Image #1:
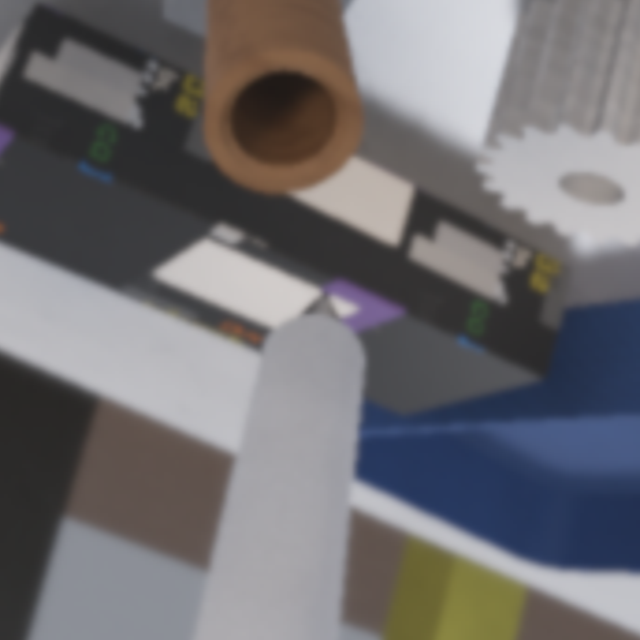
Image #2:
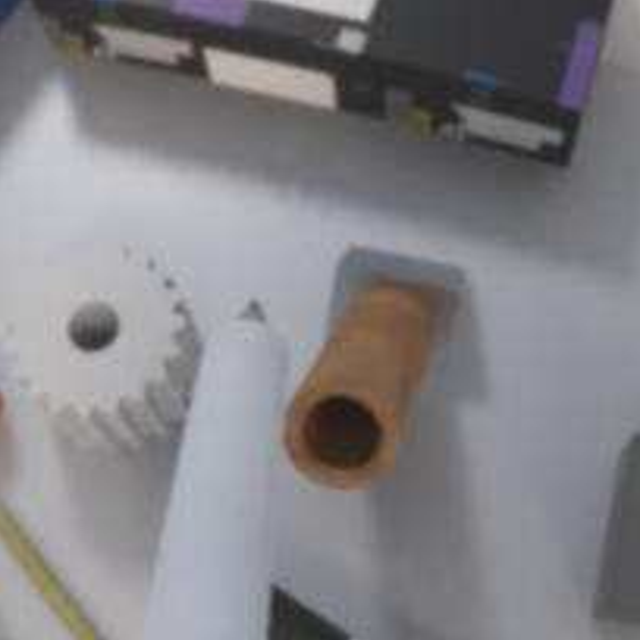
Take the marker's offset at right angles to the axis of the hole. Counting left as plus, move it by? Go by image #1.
2.6 mm
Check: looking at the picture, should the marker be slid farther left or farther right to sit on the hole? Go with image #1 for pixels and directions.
Farther left
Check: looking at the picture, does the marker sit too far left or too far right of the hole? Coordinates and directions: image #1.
Too far right
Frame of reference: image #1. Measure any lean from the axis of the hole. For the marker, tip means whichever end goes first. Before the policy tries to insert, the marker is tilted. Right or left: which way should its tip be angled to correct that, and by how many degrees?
Left, 7.0 degrees
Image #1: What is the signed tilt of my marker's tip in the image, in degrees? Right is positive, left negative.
7.0°
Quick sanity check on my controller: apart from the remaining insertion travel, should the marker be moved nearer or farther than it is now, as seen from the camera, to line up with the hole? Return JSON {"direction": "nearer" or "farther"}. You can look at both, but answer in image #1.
{"direction": "nearer"}
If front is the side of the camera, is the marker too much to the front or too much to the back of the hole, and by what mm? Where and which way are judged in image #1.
Too much to the back, 24.4 mm.
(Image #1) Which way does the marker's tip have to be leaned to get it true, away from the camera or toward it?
Toward
